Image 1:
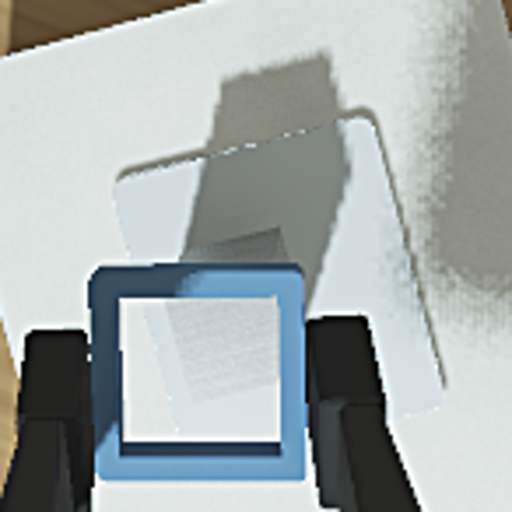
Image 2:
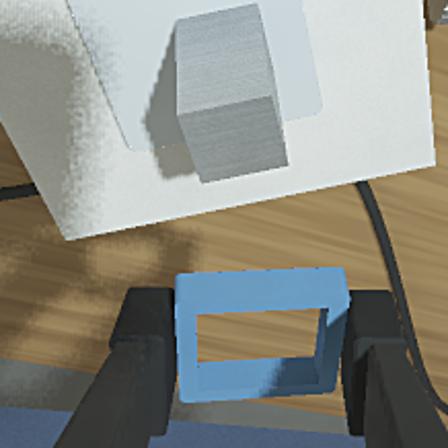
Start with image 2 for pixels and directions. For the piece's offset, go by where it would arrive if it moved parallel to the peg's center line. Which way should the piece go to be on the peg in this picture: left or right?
left
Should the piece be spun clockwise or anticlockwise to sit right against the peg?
anticlockwise
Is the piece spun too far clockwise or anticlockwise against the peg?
clockwise
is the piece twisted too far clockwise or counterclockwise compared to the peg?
clockwise
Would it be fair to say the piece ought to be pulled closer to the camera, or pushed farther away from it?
pulled
